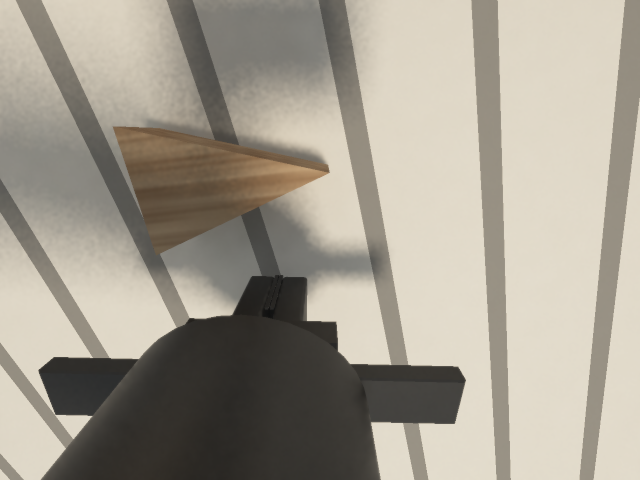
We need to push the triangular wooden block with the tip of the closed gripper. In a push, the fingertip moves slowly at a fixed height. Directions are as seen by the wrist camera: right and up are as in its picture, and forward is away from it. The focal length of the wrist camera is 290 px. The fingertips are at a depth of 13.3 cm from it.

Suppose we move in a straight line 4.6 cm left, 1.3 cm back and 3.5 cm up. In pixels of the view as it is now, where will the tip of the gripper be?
[163, 218]

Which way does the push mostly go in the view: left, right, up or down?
left

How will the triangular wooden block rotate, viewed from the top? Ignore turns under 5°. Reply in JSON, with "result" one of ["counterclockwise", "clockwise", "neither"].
{"result": "clockwise"}

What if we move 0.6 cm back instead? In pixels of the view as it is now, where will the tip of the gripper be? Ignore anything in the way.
[278, 300]

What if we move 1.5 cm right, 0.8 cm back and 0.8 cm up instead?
[312, 281]

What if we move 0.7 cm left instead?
[263, 297]
